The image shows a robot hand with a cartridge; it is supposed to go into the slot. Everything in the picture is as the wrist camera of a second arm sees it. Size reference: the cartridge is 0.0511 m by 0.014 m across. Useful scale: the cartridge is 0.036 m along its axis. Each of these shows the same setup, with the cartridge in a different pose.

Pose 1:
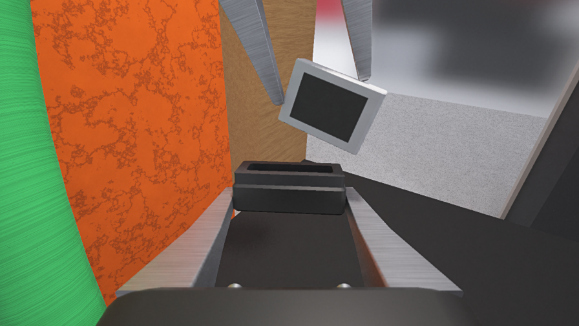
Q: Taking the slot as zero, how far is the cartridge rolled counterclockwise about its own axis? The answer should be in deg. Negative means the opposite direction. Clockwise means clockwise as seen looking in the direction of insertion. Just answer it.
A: -18
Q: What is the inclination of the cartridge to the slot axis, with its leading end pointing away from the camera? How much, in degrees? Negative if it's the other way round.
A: 11
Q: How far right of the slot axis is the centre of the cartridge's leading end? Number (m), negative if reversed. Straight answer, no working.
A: 0.0166
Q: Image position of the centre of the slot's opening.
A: (290, 167)
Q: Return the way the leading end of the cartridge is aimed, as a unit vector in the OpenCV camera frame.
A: [-0.30, 0.84, 0.45]
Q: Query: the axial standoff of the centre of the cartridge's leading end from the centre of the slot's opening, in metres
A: 0.0209

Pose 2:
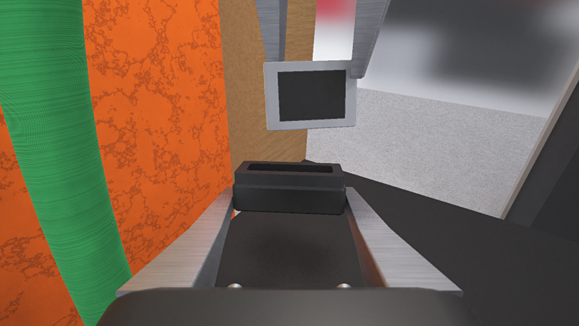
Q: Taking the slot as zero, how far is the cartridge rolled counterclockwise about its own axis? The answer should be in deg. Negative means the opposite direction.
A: 10
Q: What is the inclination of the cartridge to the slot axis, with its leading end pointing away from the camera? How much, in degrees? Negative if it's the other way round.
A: 0
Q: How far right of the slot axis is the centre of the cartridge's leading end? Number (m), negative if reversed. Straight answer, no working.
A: 0.0117
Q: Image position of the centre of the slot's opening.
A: (290, 167)
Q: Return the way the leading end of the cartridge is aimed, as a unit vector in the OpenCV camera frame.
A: [0.04, 0.96, 0.28]
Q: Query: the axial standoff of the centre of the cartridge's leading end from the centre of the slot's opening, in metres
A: 0.0253

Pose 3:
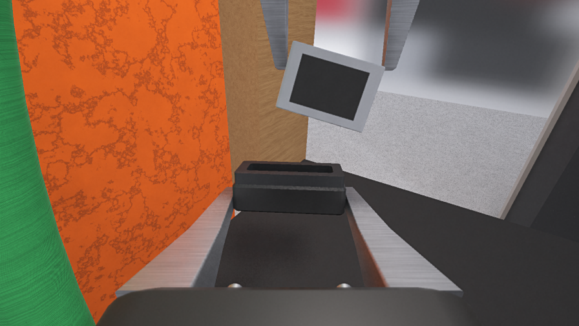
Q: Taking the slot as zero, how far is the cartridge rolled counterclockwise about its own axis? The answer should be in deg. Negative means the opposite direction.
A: -3
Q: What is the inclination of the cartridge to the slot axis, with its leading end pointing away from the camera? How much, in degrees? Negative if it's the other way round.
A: -1
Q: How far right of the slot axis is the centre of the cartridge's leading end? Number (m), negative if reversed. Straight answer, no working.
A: 0.0162
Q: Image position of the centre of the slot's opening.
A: (290, 167)
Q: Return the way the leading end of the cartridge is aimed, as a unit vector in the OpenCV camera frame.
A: [-0.27, 0.93, 0.26]
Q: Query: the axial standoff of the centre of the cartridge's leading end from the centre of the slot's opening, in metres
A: 0.0302

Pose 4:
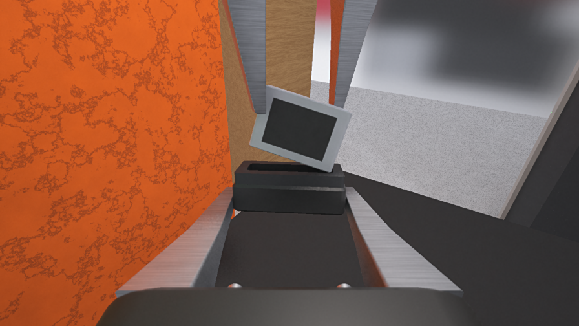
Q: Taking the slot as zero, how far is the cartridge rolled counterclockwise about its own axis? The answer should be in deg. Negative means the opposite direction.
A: -5
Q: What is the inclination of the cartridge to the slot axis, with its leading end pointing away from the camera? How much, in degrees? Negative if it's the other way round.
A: 1
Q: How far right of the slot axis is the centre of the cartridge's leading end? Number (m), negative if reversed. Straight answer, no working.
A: 0.0003
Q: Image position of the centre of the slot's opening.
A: (290, 167)
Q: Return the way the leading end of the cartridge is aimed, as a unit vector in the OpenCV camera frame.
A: [-0.29, 0.91, 0.29]
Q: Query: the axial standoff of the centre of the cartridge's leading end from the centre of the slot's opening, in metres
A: 0.0072

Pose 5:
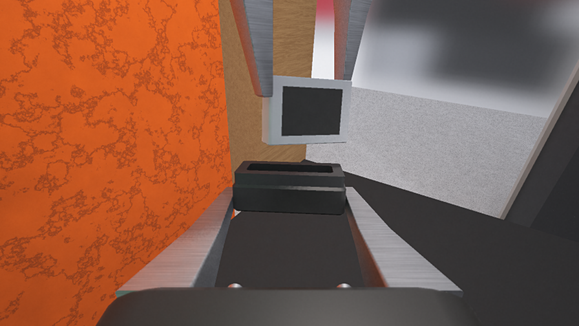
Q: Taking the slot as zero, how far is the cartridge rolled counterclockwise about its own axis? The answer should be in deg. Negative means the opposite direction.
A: 27
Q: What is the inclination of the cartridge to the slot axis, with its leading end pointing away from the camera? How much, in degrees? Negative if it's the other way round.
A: -3
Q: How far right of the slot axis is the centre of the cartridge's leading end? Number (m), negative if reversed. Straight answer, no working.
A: 0.0091
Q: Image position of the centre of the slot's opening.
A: (290, 167)
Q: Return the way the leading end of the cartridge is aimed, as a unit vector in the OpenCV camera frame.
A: [-0.03, 0.97, 0.23]
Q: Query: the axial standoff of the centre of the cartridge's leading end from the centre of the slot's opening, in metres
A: 0.0165

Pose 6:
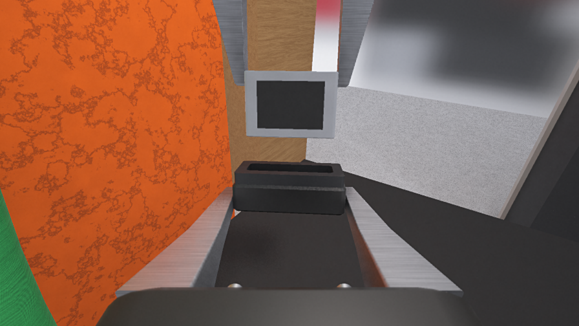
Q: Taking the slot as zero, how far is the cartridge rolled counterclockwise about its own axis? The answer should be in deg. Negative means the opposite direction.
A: 0
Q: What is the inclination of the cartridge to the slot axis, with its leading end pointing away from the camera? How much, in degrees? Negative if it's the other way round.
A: 0
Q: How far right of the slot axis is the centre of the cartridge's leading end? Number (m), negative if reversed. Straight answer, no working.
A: 0.0000
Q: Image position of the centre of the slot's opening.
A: (290, 167)
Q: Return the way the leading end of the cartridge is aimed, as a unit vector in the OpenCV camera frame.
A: [-0.01, 0.96, 0.28]
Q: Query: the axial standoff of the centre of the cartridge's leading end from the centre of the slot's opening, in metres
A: 0.0201

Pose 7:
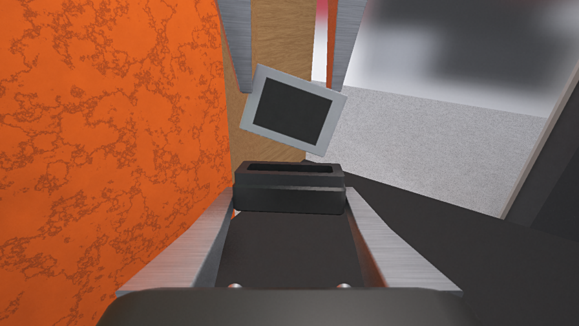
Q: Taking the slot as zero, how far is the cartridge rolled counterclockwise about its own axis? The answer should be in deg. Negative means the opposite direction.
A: 0
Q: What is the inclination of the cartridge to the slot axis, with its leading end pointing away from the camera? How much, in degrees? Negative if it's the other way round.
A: 2
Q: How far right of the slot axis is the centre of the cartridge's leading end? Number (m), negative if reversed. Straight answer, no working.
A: -0.0047
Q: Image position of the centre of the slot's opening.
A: (290, 167)
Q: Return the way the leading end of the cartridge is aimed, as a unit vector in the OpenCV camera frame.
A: [-0.32, 0.90, 0.29]
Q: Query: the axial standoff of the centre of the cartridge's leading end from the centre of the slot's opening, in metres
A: 0.0177

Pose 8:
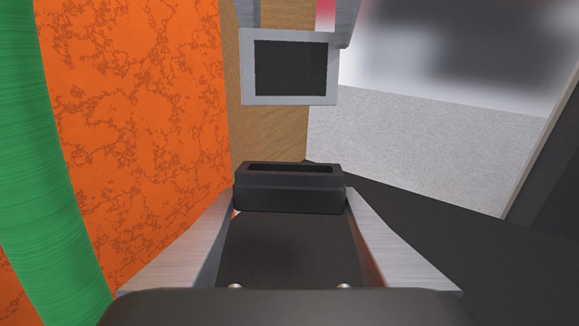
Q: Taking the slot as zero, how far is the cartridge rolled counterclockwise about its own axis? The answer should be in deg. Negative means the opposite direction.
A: 14
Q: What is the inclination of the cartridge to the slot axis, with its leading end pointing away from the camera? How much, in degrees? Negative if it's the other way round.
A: 0
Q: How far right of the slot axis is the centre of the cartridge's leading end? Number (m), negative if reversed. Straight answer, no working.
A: -0.0011
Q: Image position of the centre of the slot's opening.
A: (290, 167)
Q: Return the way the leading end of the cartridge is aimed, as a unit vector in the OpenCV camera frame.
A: [-0.01, 0.96, 0.28]
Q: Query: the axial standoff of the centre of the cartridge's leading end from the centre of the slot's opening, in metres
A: 0.0386
